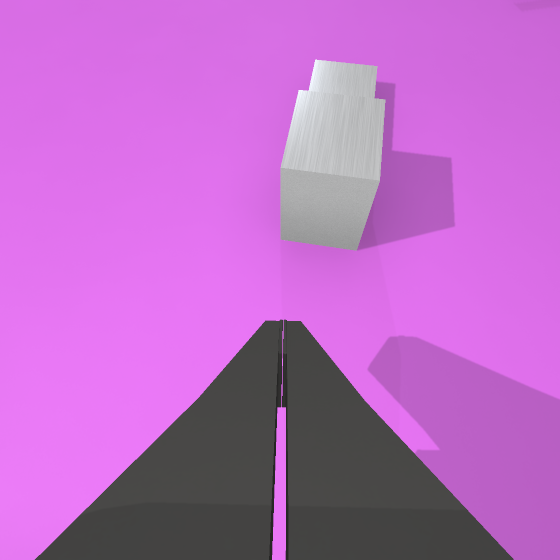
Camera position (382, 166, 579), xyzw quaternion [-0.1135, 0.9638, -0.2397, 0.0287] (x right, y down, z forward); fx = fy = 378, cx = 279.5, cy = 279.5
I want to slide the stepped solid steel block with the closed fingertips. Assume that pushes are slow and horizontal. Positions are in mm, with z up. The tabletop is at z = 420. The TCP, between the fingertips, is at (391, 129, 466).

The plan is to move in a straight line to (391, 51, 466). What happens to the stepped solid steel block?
It slides along with almost no turn.

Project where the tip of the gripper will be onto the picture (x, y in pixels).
(325, 163)

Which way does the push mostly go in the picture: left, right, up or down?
up

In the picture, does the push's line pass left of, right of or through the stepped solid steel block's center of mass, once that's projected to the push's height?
Through it
